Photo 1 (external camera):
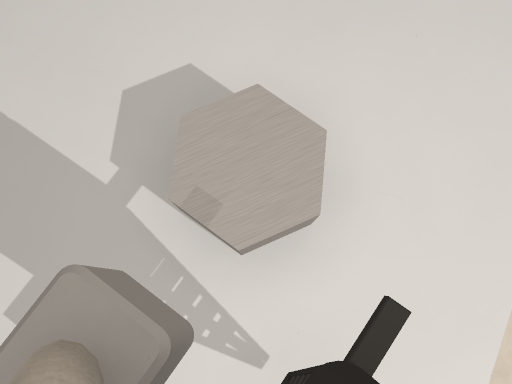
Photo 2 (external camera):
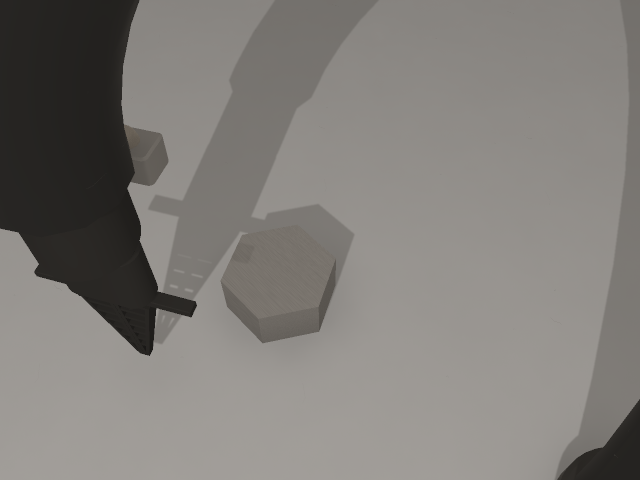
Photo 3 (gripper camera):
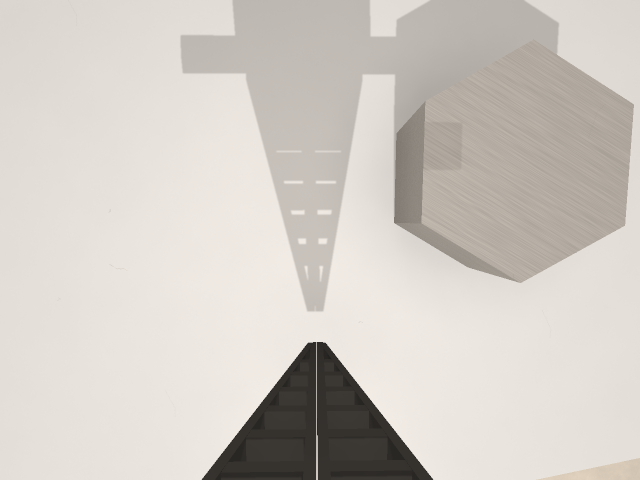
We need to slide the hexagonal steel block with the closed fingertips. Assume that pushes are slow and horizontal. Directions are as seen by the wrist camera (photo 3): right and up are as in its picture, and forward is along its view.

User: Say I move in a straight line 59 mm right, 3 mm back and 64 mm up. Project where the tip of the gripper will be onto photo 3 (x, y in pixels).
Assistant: [446, 209]

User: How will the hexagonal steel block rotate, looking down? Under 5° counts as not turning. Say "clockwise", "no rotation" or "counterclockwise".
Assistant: no rotation

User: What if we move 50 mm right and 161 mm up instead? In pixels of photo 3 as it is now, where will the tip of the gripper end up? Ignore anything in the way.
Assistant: [424, 2]

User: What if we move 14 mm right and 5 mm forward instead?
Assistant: [346, 344]

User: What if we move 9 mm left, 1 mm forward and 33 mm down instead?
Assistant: [298, 419]

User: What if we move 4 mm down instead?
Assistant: [317, 355]

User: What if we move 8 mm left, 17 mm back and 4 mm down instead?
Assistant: [297, 374]
